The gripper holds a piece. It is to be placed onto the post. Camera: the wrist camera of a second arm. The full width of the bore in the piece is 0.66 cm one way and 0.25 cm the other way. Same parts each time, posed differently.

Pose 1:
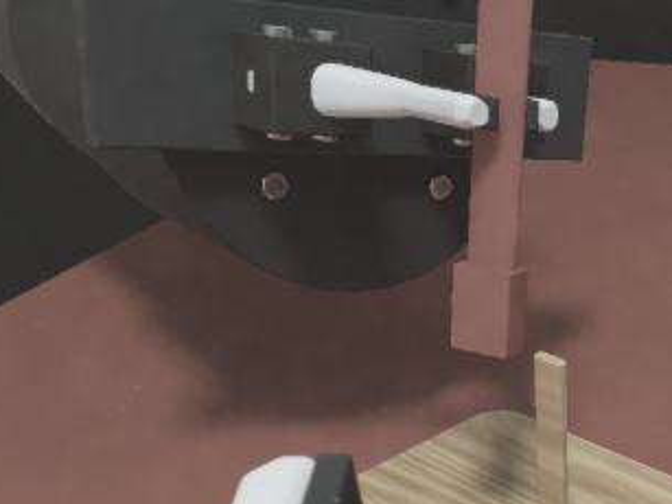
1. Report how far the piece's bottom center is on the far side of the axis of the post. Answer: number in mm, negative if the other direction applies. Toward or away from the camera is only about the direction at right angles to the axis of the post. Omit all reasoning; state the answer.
-0.1
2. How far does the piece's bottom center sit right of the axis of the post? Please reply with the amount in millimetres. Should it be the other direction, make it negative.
-10.5
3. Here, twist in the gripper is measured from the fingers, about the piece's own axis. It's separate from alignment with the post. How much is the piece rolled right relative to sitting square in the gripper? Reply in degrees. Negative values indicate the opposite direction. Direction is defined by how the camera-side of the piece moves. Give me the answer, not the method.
28.0
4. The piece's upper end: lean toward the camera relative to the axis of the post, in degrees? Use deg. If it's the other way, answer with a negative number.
-9.4
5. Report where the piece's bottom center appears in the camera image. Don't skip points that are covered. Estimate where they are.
x=486, y=350
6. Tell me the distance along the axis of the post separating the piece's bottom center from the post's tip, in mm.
1.4 mm

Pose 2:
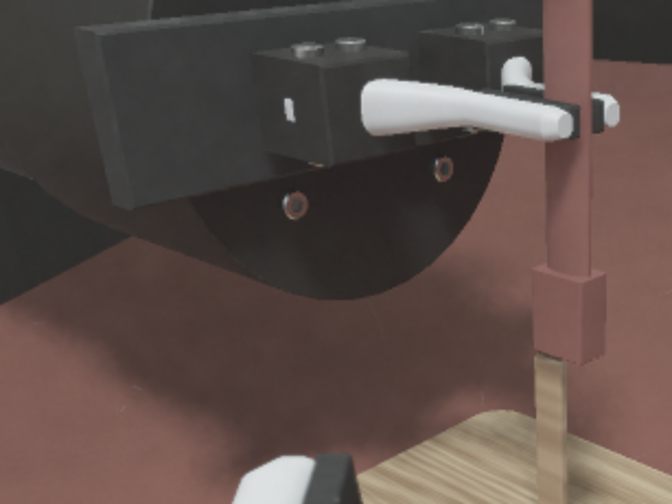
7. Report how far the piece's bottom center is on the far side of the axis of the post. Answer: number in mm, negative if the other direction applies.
-2.6
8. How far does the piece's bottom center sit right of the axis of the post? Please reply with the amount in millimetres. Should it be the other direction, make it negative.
3.2
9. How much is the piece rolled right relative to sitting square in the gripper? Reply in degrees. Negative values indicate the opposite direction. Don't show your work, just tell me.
0.0
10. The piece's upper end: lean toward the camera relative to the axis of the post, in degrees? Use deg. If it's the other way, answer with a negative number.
-2.4
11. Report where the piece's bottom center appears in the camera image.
x=569, y=352
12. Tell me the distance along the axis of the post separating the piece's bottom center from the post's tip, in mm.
1.9 mm

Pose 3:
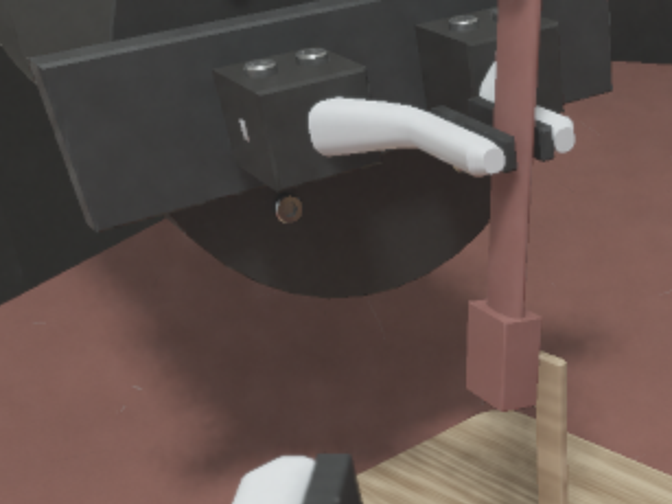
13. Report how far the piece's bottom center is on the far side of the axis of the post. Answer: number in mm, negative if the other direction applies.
-18.1
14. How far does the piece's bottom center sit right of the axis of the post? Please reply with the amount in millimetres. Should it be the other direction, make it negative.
-8.1
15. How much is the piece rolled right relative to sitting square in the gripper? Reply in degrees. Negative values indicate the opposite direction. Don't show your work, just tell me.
0.3
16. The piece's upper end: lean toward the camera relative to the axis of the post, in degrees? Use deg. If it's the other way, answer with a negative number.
-4.8
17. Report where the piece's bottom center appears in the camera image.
x=500, y=397
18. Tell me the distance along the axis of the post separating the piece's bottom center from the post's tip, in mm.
1.8 mm

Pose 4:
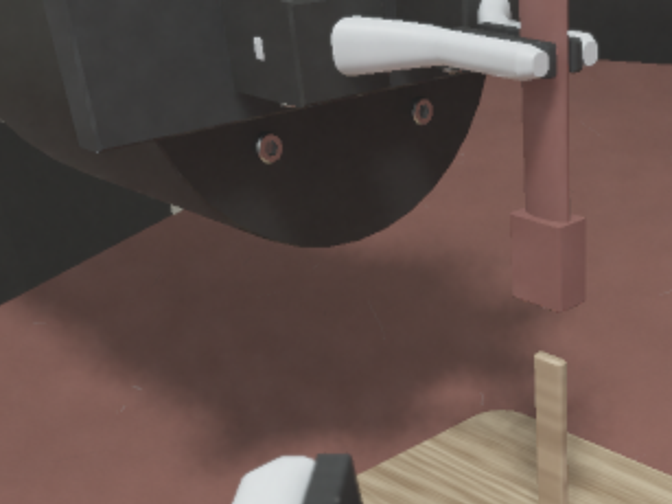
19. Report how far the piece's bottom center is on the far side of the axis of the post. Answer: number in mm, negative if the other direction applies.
0.0
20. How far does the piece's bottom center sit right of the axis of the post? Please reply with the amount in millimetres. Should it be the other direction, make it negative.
0.0
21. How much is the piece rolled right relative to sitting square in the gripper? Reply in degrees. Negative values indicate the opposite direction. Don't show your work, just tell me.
0.0
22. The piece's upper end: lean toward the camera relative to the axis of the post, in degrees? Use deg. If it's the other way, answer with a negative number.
0.0
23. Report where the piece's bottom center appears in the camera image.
x=549, y=299
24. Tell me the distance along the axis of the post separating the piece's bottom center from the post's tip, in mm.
10.1 mm

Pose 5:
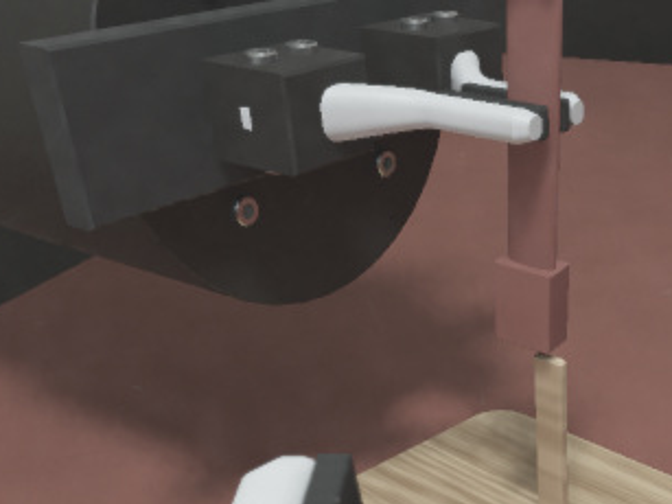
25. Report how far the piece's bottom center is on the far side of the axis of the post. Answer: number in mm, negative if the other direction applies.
2.0
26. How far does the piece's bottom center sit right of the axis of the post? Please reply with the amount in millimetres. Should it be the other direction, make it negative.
-3.1
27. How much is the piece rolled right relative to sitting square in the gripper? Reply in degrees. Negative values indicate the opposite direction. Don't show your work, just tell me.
4.4
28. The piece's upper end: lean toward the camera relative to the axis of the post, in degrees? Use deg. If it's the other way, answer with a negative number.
4.3
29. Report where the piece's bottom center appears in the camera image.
x=531, y=339
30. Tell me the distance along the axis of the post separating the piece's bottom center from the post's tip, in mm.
2.2 mm

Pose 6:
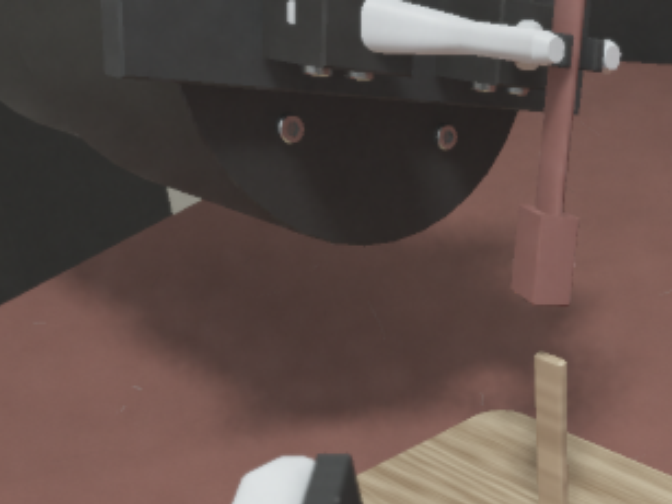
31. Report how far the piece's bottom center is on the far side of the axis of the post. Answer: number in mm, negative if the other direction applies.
0.3
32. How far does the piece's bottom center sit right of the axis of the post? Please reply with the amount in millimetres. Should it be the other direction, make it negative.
-1.5
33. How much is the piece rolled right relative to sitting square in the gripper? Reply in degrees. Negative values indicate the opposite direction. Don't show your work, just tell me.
-23.0
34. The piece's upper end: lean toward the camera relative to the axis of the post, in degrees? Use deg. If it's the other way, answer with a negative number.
-10.1
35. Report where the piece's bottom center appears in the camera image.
x=539, y=298
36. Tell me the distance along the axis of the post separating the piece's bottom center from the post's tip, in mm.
10.2 mm

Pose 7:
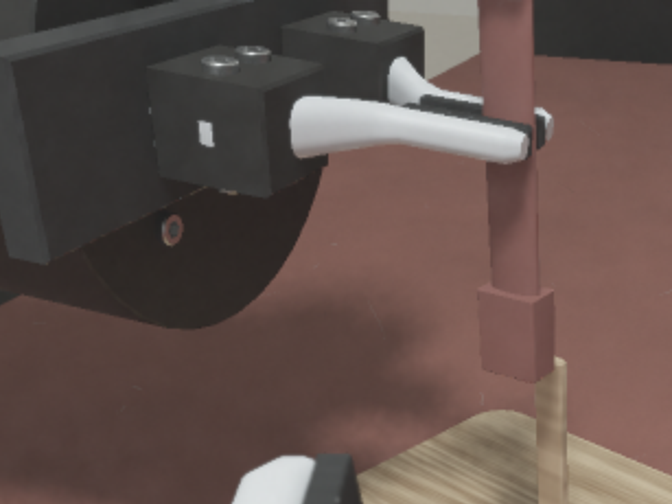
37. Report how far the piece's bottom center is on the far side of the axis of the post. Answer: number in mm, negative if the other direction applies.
-5.3
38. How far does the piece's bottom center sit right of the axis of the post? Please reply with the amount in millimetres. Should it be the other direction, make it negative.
-5.3
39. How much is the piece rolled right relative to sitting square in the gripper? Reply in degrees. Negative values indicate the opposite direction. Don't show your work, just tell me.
-14.2
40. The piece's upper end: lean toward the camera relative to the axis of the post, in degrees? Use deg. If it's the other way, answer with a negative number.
0.0
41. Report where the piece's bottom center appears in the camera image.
x=518, y=370
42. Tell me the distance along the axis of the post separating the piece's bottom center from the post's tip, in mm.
0.2 mm

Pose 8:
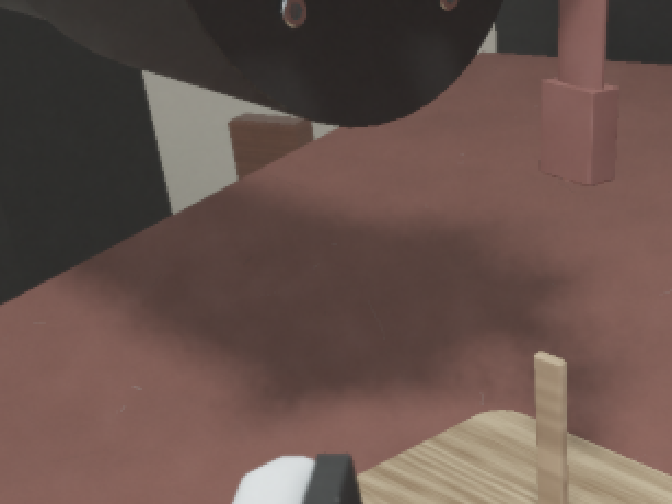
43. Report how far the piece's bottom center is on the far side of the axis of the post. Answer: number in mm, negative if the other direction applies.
6.6
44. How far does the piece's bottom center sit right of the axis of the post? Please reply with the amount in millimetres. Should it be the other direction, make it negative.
4.8
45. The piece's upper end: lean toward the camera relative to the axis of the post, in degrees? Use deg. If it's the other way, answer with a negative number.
-0.6
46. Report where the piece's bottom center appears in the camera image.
x=577, y=176
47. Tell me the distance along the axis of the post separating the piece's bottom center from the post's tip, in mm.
28.2 mm
